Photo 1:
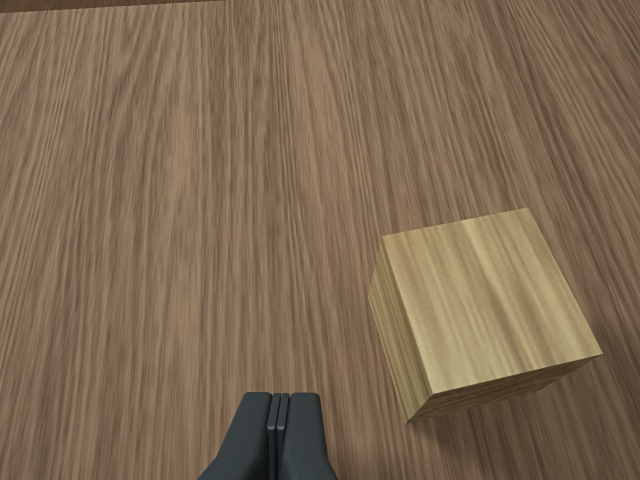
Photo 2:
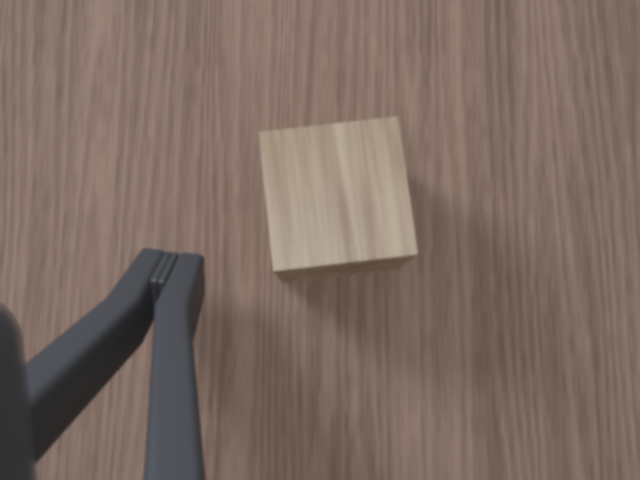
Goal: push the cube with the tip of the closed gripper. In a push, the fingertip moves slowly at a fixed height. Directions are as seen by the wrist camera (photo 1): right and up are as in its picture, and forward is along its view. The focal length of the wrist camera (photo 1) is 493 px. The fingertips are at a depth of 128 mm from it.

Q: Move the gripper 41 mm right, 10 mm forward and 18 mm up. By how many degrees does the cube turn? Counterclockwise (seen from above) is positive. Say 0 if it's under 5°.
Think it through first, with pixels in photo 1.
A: The push goes from (281, 422) to (431, 343).
In photo 1, it goes mostly right.
The center of mass is at (464, 320). Projected to the push's height, it's at (456, 331).
The push's line passes through the center of mass.
Pushing right, through the center of mass, slides it with almost no turn.
Answer: 0
